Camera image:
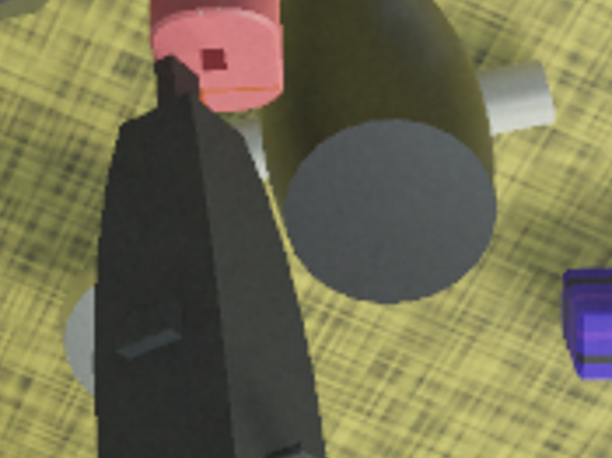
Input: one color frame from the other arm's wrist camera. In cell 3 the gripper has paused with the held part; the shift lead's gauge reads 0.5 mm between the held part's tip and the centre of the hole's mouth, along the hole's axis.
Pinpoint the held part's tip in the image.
(176, 68)

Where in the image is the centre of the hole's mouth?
(212, 59)

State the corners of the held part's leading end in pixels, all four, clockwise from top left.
(153, 61), (171, 52), (198, 74), (180, 83)

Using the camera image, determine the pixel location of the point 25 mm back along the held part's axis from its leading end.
(206, 381)

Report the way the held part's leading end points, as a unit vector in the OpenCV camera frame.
[-0.07, -0.72, 0.69]

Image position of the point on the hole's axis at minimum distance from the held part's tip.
(212, 66)

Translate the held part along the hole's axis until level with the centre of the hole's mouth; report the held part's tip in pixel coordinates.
(176, 62)

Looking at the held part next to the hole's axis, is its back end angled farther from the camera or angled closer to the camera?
closer

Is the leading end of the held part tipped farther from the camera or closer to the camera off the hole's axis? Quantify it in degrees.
farther, 12°

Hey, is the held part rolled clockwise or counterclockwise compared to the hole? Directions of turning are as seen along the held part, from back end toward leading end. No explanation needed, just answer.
counterclockwise

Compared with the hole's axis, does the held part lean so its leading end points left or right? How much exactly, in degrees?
left, 4°

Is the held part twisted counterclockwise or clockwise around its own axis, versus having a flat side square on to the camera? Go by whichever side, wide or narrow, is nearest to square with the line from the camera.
counterclockwise
